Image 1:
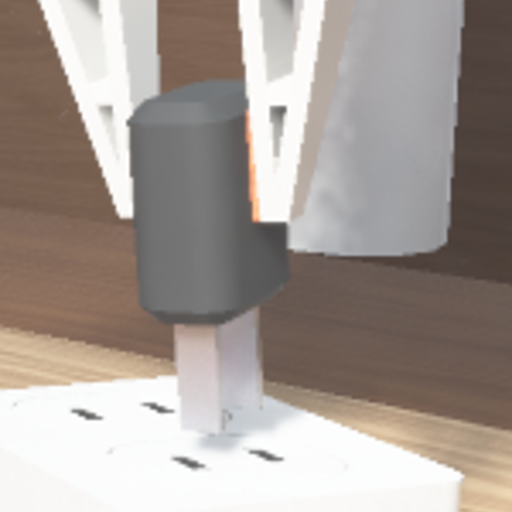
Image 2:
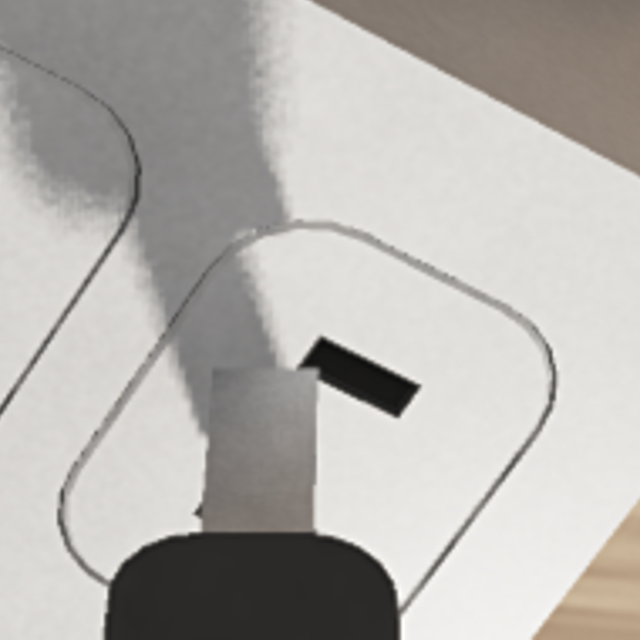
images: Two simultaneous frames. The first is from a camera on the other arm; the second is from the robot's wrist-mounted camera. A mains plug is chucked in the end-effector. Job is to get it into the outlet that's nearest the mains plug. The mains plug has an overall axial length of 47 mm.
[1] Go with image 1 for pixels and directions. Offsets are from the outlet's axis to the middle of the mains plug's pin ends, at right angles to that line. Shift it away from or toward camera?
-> Toward

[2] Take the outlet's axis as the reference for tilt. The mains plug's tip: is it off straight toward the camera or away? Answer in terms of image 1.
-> Away, by 3°.

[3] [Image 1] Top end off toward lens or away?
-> toward

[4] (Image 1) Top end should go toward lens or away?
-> away

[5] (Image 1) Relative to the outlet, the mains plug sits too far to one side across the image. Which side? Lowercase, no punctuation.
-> left

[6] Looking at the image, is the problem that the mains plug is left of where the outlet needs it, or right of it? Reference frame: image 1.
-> It's left of it.

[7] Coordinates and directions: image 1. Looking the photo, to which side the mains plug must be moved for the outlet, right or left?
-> Right

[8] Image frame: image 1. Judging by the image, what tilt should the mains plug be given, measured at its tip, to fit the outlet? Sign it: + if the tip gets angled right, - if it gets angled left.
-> -6°
